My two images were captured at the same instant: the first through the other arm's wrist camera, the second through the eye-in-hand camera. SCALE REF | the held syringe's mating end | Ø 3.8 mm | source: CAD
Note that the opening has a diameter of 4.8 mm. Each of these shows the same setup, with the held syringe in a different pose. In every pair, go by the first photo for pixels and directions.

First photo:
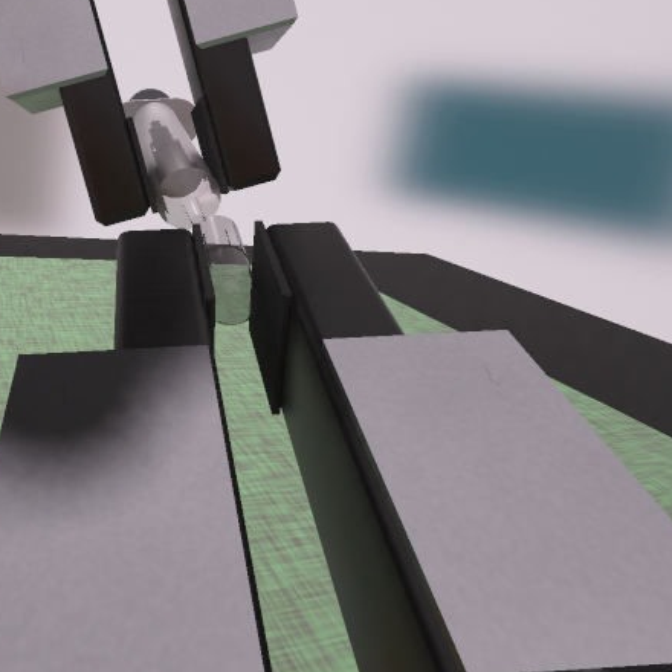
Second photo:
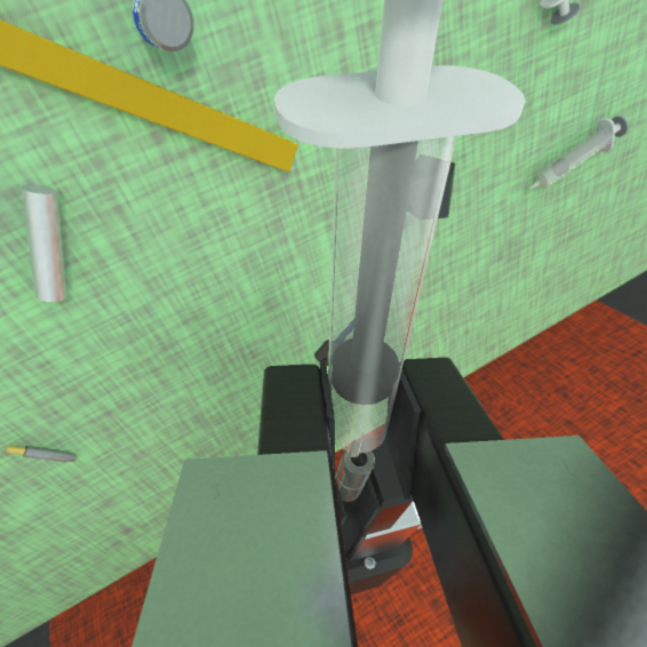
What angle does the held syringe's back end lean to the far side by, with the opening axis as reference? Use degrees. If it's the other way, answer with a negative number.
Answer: 4.6
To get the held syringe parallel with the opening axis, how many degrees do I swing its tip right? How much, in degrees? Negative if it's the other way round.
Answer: -5.3

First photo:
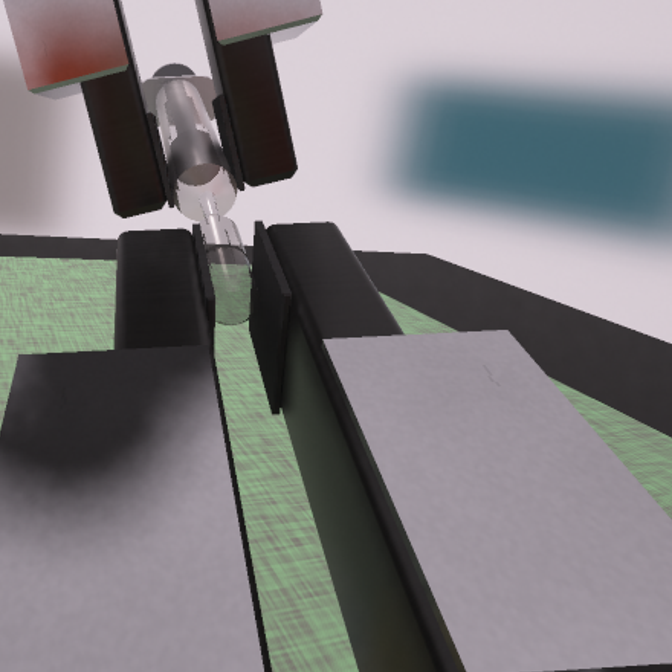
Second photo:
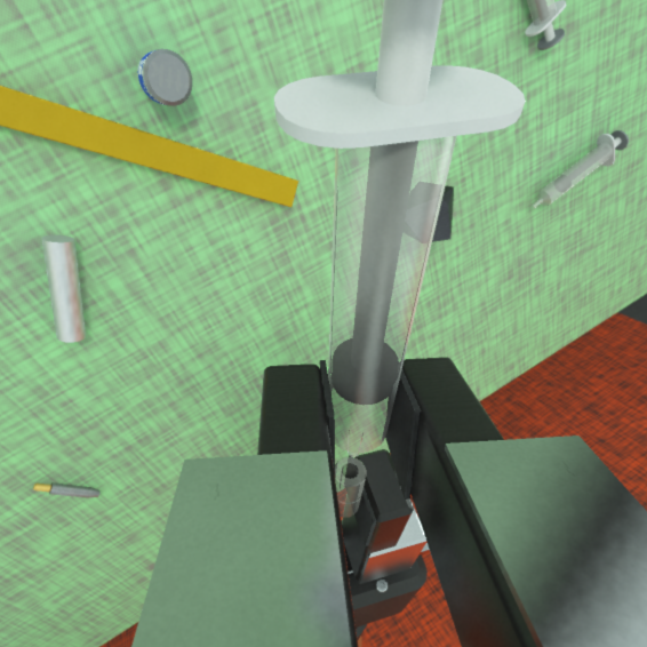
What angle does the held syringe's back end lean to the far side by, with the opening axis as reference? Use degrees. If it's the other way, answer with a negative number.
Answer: 0.0
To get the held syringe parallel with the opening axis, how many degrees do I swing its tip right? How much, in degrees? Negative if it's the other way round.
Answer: -1.1

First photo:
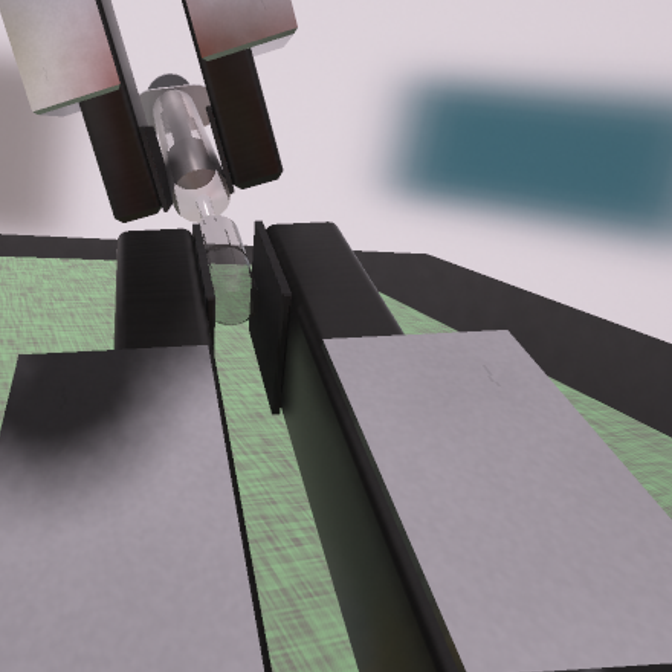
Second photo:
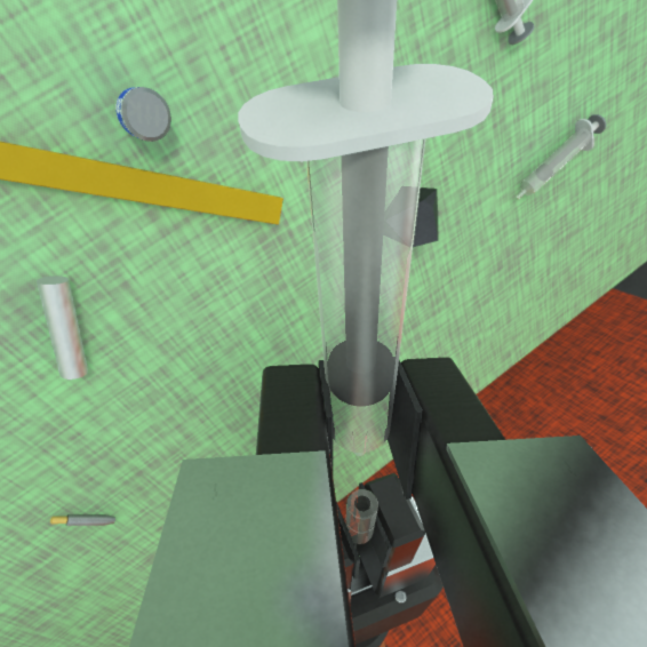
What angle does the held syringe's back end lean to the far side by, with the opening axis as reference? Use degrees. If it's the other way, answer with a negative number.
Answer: 0.1
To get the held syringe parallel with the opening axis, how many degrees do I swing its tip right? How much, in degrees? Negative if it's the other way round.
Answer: -2.0
